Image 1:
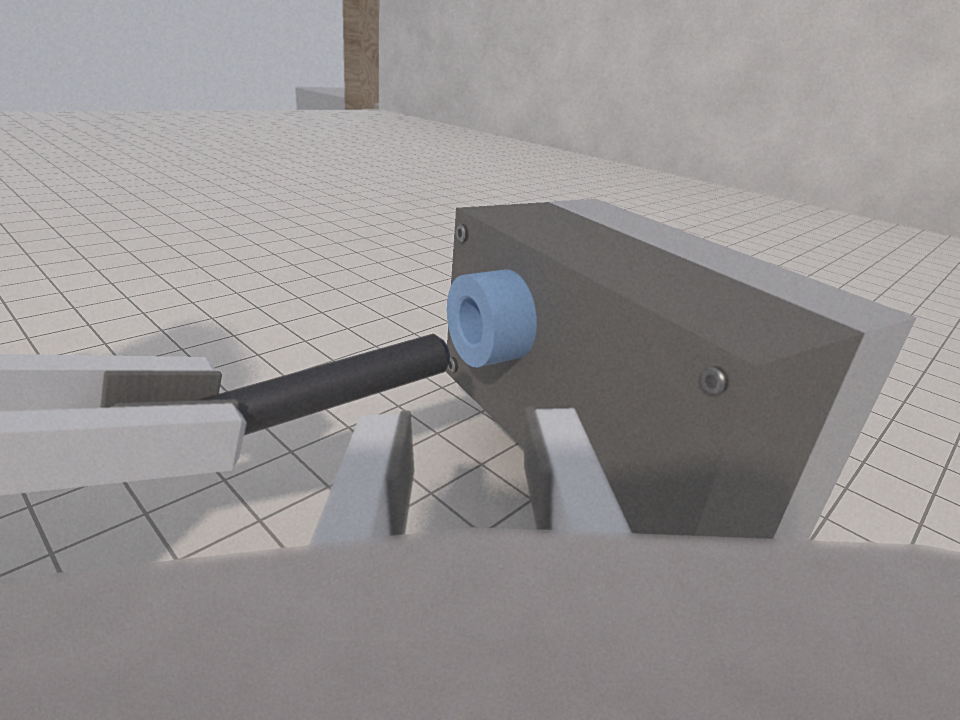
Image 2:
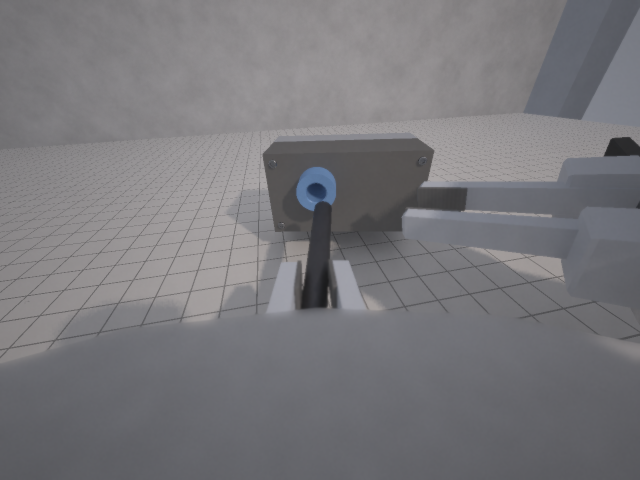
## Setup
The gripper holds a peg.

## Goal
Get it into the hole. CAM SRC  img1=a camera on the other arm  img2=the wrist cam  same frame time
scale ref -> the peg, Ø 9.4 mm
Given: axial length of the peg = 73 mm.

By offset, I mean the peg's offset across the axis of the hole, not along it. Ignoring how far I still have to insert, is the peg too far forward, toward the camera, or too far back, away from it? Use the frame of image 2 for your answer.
It's too far back.
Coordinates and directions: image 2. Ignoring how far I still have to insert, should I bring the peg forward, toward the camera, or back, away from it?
I should bring it forward.
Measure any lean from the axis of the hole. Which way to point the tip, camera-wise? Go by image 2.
Away from the camera.
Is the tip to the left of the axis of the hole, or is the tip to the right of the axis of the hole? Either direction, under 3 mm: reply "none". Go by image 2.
right
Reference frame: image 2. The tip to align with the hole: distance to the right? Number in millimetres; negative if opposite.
-4.8
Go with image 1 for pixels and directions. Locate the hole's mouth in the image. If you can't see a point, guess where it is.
[468, 321]
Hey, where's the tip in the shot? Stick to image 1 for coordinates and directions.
[444, 351]
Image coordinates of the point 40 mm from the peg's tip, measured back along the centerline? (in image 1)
[269, 403]
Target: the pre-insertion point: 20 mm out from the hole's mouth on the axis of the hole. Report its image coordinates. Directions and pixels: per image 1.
[392, 334]
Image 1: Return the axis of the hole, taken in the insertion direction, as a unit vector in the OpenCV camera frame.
[0.85, -0.18, 0.49]
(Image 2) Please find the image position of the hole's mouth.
[316, 193]
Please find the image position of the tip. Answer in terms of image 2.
[323, 207]
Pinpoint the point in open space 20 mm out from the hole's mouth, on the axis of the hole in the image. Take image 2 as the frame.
[313, 209]
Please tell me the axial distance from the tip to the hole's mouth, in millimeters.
8.8 mm
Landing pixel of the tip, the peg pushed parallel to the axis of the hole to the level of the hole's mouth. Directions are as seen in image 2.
[323, 200]
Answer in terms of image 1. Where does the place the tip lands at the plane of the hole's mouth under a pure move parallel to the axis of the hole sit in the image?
[476, 344]
